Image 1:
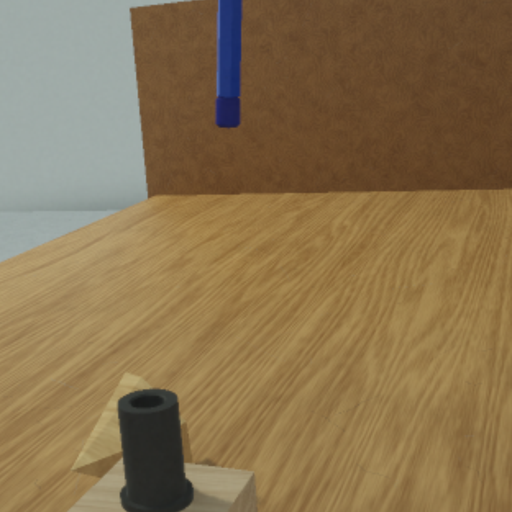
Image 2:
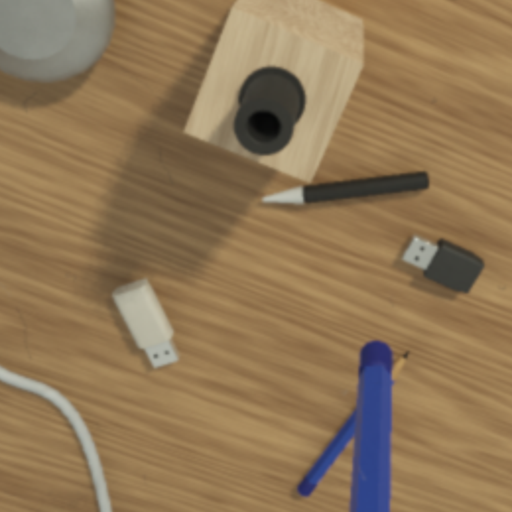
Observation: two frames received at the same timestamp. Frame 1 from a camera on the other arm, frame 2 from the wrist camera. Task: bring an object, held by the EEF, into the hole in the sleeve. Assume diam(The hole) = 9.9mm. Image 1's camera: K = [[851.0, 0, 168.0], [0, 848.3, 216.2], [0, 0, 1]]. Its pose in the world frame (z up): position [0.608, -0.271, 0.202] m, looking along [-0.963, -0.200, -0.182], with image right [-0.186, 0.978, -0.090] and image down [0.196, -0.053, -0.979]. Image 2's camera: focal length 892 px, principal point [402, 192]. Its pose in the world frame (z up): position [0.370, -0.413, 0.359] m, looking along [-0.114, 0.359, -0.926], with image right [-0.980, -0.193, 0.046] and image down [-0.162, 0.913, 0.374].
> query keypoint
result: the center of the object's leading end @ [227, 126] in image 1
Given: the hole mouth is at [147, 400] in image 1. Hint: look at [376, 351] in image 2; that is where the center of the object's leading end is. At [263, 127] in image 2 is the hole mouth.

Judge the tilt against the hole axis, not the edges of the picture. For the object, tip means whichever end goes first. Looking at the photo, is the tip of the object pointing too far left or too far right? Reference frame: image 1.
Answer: It's pointing too far left.
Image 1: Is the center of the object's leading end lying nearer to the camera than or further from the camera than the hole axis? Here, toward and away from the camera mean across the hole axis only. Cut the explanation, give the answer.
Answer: Further
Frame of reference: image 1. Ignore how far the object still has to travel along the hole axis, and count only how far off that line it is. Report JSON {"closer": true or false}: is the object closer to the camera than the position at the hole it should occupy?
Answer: {"closer": false}
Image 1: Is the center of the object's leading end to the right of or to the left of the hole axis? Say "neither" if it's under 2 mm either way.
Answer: Right
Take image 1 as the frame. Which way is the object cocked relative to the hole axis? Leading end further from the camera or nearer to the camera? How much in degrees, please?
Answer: Further, 2.6°
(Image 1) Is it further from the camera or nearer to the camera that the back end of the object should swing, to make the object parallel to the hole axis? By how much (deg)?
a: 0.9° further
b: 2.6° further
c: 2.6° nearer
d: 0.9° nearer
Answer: b
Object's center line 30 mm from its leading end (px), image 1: [229, 27]
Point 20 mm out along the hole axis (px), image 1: [140, 334]
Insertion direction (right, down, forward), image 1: [0.09, 0.98, 0.18]
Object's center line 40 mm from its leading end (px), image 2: [371, 478]
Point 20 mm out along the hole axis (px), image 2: [256, 149]
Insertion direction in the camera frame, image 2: [-0.05, -0.37, 0.93]
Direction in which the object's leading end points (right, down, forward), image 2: [0.00, -0.46, 0.89]
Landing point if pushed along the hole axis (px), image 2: [371, 222]
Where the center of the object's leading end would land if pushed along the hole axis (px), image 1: [245, 354]
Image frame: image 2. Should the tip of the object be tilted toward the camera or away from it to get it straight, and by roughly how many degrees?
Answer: Away from the camera, 5.5°
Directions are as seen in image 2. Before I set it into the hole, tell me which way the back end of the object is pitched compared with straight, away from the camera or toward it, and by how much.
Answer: Away from the camera by 5.5°
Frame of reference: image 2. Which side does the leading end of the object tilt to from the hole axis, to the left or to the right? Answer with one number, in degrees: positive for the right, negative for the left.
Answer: +1.9
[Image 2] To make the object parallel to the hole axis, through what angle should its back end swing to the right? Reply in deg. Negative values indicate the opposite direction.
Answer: +1.9
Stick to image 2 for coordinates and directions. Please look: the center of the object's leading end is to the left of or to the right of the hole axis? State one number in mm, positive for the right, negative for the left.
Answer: +35.6
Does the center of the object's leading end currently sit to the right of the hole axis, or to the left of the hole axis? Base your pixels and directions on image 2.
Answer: Right
